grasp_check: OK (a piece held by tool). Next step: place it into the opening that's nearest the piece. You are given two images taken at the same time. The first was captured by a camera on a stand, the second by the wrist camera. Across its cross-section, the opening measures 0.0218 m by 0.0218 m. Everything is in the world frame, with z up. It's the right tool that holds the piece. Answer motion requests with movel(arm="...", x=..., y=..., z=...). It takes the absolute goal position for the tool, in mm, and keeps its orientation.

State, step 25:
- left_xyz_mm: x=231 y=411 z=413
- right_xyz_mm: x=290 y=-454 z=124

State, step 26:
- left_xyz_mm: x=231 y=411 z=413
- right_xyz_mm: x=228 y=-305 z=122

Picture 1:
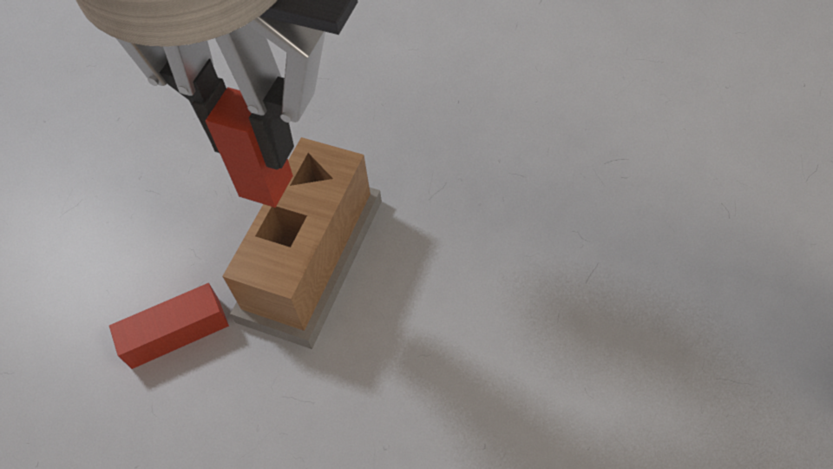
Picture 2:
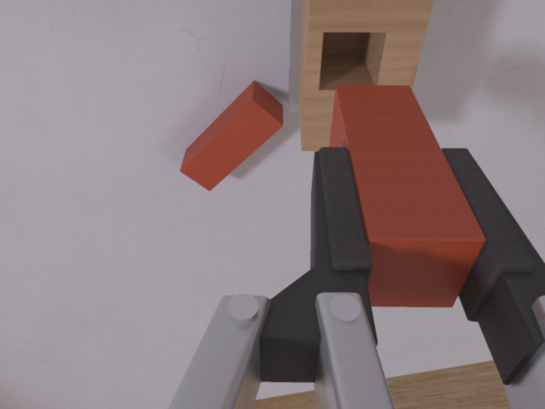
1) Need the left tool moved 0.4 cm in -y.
movel(arm="left", x=231, y=407, z=413)

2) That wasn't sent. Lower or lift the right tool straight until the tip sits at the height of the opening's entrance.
movel(arm="right", x=228, y=-305, z=84)

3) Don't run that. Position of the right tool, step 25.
x=290 y=-454 z=124
